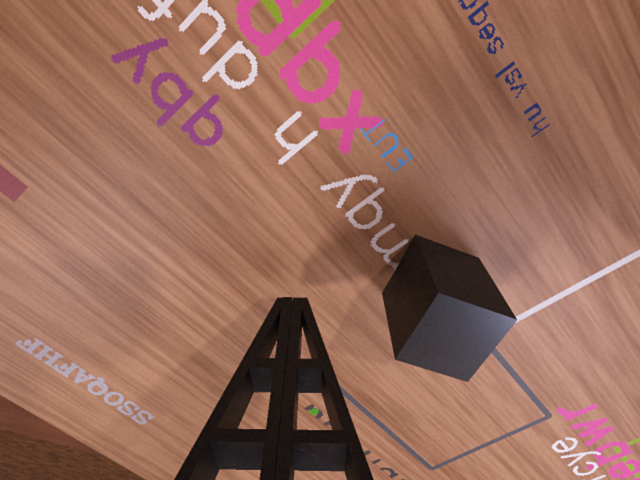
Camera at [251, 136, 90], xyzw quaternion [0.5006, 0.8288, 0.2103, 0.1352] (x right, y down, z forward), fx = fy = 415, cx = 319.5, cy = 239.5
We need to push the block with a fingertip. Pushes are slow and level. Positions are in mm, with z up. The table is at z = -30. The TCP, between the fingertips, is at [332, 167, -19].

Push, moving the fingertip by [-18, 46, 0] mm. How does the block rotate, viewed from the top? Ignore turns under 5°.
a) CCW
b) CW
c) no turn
a

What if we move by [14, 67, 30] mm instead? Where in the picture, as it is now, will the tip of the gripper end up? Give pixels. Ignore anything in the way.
[458, 477]

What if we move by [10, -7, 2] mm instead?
[261, 323]

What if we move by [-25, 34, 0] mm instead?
[422, 293]

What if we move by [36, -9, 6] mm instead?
[223, 380]

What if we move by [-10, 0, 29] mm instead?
[302, 348]
